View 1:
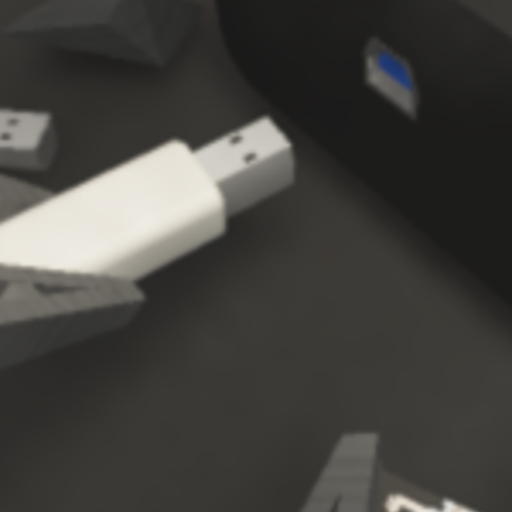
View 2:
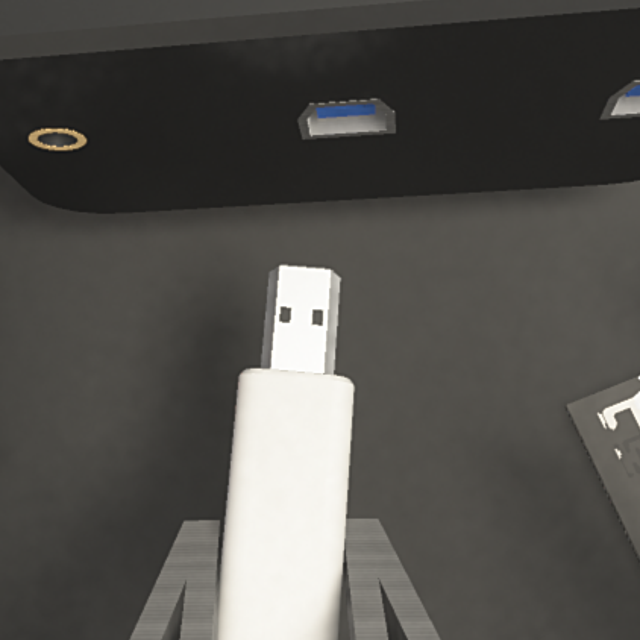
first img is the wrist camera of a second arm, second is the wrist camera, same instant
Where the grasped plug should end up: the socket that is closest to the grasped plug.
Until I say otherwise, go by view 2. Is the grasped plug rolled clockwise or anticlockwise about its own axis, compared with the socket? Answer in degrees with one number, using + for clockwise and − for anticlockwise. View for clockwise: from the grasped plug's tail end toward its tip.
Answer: 6
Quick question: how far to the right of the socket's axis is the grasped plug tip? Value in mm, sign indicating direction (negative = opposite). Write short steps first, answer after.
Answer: Tip at (304, 274), socket at (346, 119)
Gap along the axis ≈ 15.6 mm
Pushed straight in, it lands at (300, 146)
Its miss has a component of 46.9 px to the left
Scale that way ≈ 8.81 px/mm
Offset = 46.9 / 8.81 = 5.3 mm
Answer: -5.3
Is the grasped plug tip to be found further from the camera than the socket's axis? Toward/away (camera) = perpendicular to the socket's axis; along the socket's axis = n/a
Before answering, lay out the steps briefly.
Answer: View 2: tip at (304, 274), socket at (346, 119)
View 1: tip at (279, 146), socket at (390, 76)
Let g be the gap along the axis, d the offset away from view 2's camera, and s the offset to the right in view 2
s ≈ -5.3 mm
In view 2 it looks 17.2 mm out along the axis: 0.93 g + 0.38 d + 0.01 s = 17.2
In view 1 it looks -0.3 mm across the axis (down is positive): 0.55 d + 0.84 s = -0.3
Solving: g = 15.5 mm, d = 7.5 mm
Answer: Yes
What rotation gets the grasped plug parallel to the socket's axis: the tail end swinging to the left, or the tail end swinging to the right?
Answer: Right
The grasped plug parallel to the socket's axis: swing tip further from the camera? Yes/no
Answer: No
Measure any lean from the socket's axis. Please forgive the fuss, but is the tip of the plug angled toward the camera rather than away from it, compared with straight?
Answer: No
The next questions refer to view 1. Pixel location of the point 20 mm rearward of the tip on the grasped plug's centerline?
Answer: (147, 213)
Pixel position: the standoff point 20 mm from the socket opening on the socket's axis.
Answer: (276, 152)
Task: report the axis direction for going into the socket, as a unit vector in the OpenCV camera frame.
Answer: [0.71, -0.51, 0.48]
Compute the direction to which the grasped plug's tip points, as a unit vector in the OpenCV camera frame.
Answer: [0.78, -0.43, 0.46]
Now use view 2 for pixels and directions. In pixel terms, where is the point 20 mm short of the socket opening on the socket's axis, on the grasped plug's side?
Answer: (354, 296)
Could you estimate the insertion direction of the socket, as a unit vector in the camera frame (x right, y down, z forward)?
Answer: [-0.01, -0.96, 0.29]
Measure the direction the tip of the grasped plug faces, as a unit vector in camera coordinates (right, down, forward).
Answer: [0.10, -0.95, 0.31]
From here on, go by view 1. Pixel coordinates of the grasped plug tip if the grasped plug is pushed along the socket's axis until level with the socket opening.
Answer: (363, 91)
